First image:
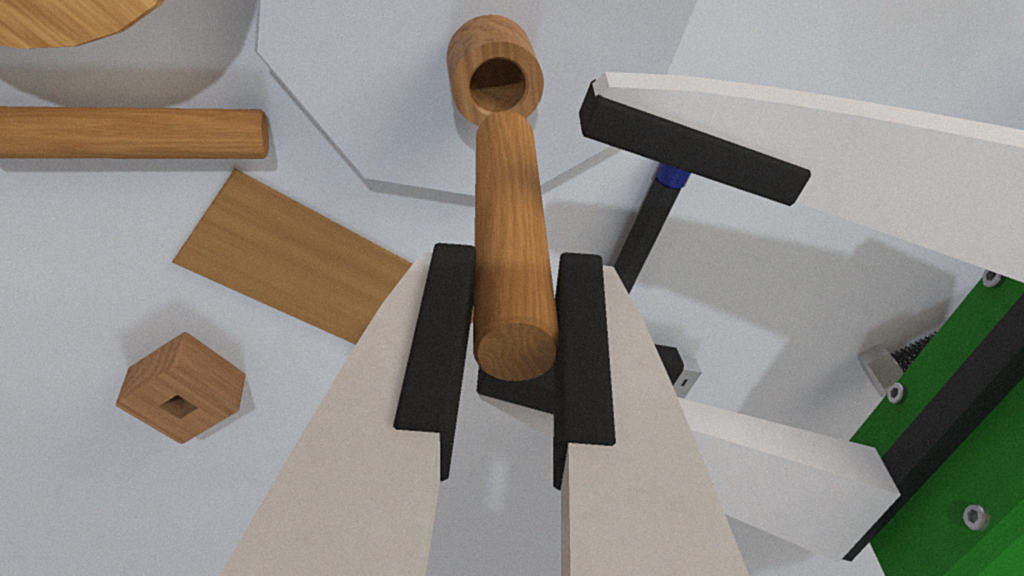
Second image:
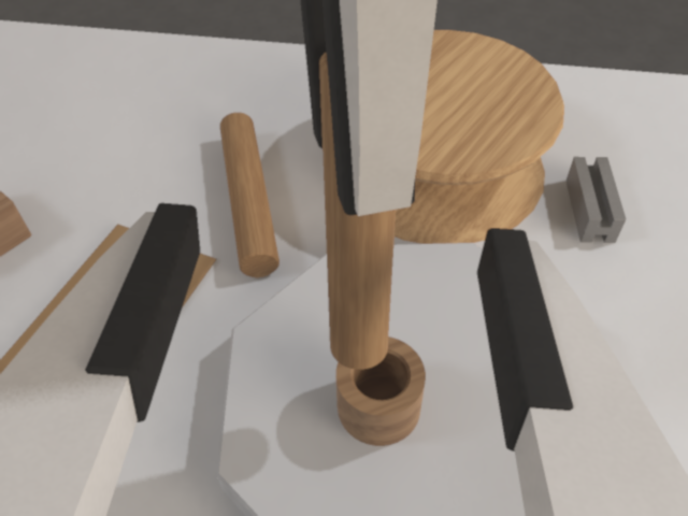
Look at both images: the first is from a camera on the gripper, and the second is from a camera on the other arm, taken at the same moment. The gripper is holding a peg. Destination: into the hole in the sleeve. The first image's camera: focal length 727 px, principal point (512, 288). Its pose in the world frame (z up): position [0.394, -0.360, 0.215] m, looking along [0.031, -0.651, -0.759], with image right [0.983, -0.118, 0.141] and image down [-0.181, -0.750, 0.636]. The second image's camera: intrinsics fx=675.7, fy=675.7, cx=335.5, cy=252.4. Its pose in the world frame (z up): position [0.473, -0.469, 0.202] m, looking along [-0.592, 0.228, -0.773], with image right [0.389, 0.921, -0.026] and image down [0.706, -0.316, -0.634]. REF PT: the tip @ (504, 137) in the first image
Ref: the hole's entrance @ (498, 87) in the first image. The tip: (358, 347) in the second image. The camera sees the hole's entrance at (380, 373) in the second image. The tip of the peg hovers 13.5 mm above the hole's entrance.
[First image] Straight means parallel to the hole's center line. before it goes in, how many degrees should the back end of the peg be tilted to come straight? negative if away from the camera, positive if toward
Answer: -4°
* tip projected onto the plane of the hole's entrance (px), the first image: (497, 108)
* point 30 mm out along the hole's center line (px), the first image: (517, 153)
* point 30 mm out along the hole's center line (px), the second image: (384, 298)
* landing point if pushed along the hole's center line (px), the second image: (358, 378)

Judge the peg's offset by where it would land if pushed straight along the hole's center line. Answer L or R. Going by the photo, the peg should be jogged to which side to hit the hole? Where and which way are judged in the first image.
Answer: R

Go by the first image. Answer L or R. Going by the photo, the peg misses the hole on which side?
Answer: L

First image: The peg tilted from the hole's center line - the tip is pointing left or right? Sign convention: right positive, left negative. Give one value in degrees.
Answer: +5

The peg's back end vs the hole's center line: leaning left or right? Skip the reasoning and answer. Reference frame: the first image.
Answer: left
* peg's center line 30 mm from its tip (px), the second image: (359, 246)
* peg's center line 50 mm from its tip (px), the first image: (512, 276)

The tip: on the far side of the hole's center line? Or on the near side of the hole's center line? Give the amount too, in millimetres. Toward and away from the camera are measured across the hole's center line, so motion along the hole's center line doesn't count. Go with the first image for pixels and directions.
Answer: far side, 4.9 mm
